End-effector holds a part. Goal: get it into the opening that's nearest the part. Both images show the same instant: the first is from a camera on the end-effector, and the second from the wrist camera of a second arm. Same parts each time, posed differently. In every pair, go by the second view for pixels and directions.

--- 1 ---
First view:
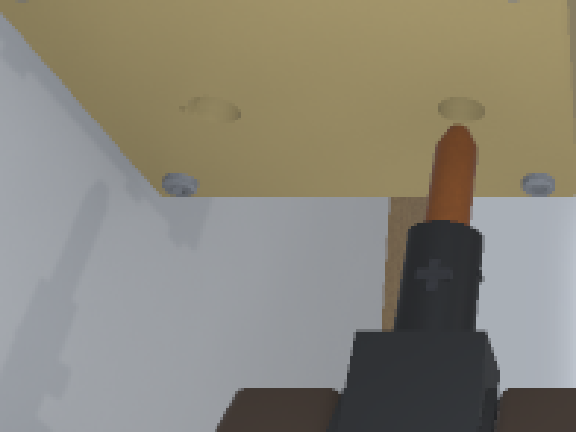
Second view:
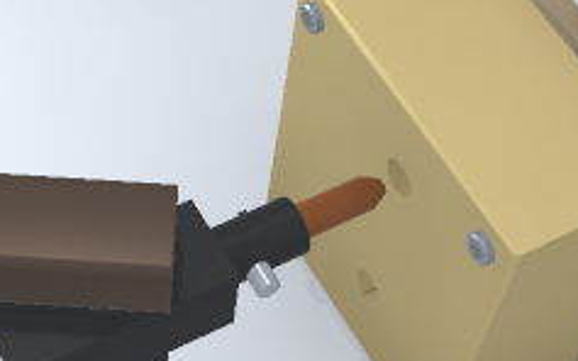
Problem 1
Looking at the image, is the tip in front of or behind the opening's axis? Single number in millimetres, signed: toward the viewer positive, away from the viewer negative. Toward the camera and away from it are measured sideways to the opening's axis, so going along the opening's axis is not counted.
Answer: 0.0
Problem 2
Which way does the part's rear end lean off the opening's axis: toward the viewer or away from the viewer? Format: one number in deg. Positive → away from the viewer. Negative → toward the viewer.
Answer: 0
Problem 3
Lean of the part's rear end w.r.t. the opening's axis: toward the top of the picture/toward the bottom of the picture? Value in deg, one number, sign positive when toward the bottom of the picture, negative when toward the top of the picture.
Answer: 0

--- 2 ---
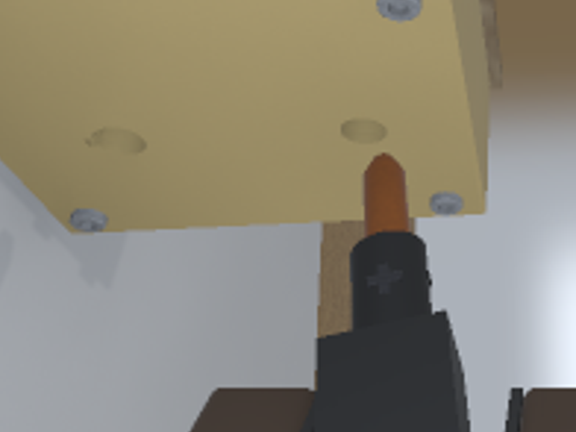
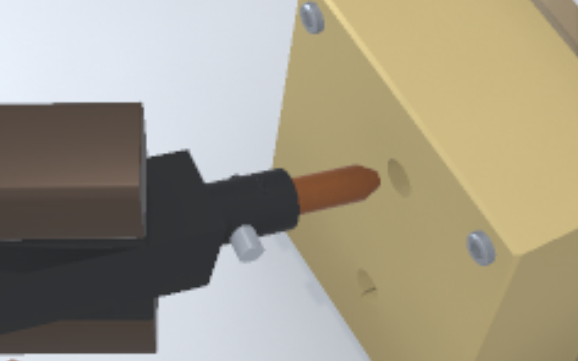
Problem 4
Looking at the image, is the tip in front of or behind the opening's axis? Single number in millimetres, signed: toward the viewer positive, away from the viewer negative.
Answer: +2.8
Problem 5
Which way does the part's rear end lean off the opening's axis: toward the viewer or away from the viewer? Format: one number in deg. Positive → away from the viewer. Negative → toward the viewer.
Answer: -5
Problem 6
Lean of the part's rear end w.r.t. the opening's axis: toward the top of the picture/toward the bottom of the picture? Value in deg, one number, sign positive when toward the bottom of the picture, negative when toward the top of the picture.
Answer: -10

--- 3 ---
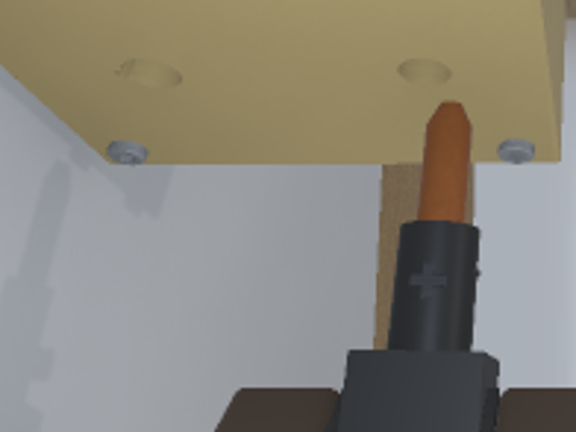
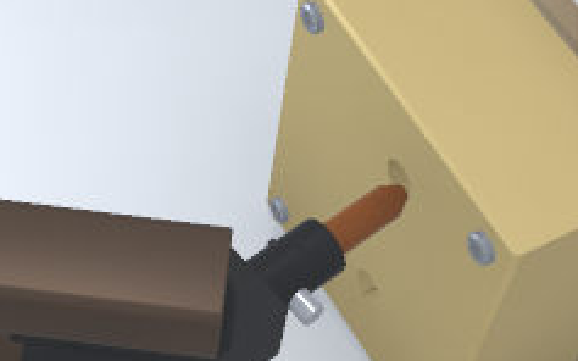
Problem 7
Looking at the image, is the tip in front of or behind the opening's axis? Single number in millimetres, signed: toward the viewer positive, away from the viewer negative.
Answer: +4.0
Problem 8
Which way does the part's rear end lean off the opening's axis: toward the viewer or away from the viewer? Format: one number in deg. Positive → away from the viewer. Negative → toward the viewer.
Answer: -4
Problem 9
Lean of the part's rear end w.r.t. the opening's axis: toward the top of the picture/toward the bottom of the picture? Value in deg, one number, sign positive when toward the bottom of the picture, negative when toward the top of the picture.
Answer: +9
